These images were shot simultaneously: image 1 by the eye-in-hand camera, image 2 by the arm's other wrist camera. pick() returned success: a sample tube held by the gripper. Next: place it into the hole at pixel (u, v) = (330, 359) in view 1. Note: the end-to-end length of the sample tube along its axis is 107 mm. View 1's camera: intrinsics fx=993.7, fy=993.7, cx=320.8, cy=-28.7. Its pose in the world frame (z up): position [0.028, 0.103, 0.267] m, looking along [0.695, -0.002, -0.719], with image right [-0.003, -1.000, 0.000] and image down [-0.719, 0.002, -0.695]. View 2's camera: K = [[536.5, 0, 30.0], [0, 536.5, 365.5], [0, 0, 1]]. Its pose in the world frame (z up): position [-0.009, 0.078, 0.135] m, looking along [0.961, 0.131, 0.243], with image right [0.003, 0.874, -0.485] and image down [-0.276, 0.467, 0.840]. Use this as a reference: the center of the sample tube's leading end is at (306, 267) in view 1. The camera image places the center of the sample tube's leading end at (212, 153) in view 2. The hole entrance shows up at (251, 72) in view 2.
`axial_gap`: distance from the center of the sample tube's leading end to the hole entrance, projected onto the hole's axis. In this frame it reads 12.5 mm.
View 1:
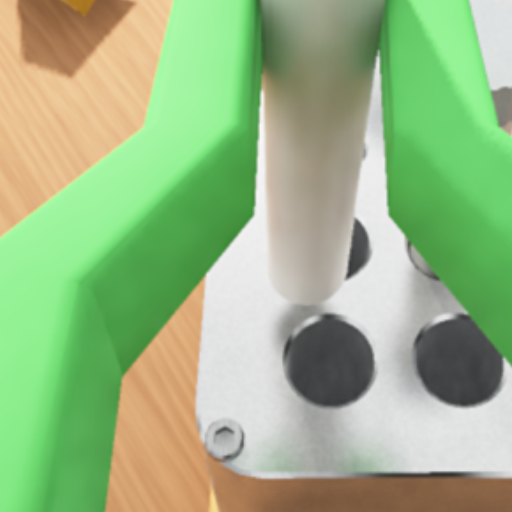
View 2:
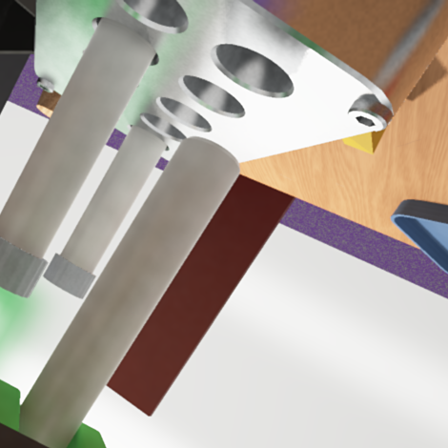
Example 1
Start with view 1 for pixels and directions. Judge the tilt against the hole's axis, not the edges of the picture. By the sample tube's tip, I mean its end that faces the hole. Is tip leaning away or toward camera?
away
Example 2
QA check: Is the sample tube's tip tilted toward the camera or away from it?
The tip is tilted 6° away from the camera.
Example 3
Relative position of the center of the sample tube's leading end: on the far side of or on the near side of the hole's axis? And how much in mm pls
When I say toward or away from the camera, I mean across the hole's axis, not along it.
far side, 11.0 mm
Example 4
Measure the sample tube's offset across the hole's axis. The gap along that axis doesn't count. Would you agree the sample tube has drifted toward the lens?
No
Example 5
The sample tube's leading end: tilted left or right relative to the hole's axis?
left
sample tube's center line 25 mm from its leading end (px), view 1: (310, 205)
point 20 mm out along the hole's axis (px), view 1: (331, 308)
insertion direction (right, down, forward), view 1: [0.00, 0.70, 0.72]
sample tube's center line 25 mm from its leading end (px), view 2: (148, 257)
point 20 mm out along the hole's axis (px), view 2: (190, 173)
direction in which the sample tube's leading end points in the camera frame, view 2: [0.51, -0.85, -0.14]
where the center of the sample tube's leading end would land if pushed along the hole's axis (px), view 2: (247, 96)
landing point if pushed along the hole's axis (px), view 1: (307, 300)
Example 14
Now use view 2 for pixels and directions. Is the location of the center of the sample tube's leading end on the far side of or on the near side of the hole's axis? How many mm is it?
far side, 11.7 mm
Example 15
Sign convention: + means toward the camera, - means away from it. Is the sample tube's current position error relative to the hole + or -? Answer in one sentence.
The error is -.
